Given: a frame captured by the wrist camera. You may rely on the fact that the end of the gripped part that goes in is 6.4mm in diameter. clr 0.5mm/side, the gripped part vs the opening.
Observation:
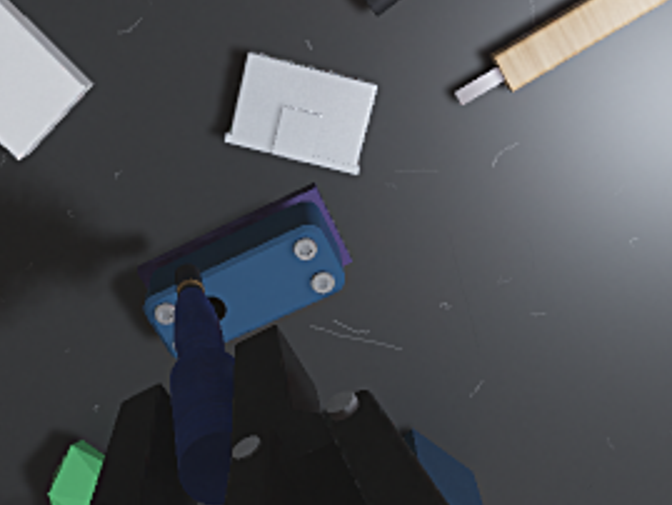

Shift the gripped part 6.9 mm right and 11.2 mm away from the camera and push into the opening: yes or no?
No. Swing the gripped part's tail end 7° left and 4° away from the camera, pivoting on its tip. Then make that move, and push it straight in.
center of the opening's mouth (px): [211, 310]
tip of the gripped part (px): [187, 275]
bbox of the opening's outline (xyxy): [196, 296, 225, 322]
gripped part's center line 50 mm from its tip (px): [203, 363]
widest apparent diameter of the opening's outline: 29 px
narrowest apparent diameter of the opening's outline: 26 px
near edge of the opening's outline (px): [213, 297]
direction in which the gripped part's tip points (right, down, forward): [-0.16, -0.40, 0.90]
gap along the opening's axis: 5.7 mm
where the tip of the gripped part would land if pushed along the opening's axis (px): [189, 266]
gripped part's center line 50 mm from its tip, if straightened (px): [171, 377]
